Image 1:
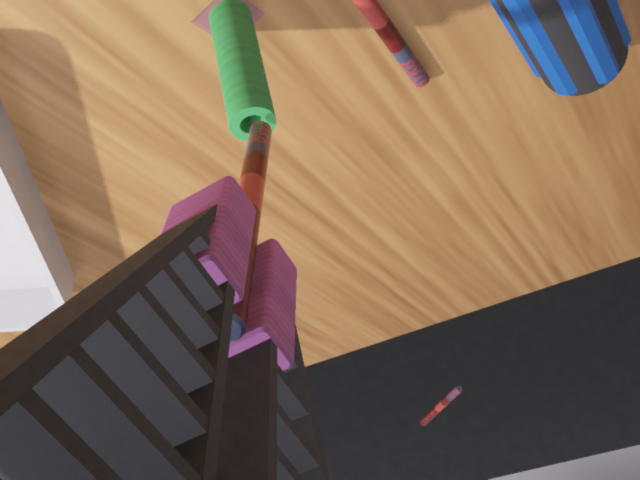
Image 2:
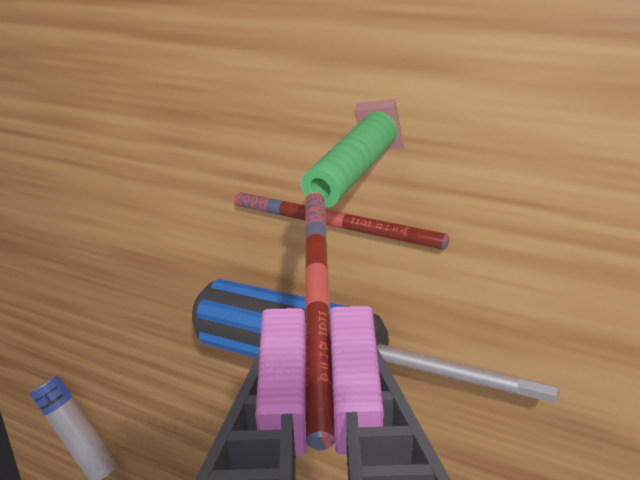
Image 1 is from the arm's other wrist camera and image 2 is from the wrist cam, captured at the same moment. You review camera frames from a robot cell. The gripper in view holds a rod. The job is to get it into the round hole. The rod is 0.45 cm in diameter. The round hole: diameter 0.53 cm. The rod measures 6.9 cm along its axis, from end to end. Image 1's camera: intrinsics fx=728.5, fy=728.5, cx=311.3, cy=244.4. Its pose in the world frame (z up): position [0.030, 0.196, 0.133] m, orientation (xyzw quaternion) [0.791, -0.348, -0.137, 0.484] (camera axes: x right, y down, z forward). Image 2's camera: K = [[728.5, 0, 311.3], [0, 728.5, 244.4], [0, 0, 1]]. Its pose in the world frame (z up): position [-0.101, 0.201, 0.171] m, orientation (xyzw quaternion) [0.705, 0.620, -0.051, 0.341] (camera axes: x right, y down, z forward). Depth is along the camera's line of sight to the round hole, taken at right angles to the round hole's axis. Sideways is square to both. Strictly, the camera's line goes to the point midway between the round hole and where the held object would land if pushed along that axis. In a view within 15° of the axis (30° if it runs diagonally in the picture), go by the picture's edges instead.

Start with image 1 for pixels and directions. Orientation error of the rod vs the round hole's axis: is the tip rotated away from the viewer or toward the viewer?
Away

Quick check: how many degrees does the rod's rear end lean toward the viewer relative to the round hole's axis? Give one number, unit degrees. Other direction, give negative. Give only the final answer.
+27

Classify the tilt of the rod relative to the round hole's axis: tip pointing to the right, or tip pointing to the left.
Right

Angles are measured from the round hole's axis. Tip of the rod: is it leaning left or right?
Right.

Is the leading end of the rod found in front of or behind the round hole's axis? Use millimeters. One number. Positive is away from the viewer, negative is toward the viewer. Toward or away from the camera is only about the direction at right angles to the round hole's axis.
-1
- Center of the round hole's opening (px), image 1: (252, 124)
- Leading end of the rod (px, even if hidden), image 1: (261, 130)
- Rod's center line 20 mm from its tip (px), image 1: (254, 169)
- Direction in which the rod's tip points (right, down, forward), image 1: [0.00, -0.50, 0.87]
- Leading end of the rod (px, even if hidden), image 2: (315, 199)
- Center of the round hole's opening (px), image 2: (320, 188)
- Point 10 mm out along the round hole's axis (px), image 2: (299, 209)
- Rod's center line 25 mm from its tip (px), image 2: (316, 267)
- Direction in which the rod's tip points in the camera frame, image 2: [-0.01, -0.61, 0.80]
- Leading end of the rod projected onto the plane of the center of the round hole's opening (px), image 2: (320, 194)
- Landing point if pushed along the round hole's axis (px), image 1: (259, 121)
